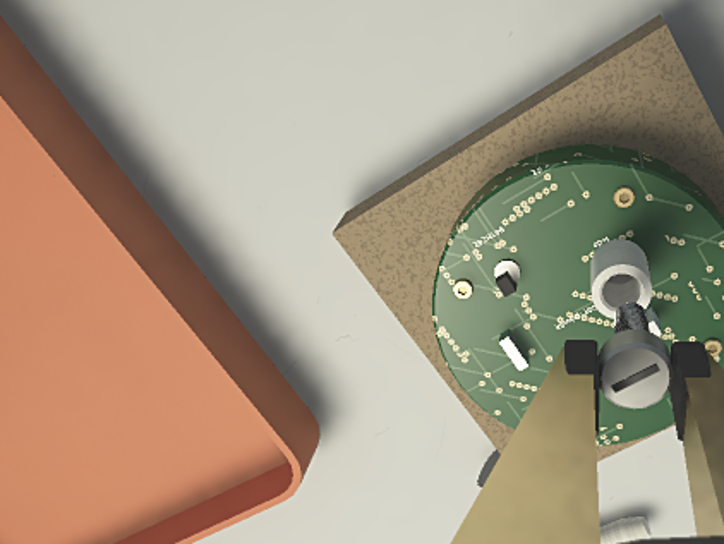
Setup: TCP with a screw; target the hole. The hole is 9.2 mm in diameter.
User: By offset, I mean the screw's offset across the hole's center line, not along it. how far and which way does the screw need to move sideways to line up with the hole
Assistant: 1.4 mm left
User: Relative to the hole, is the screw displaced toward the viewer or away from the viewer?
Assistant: Away from the viewer
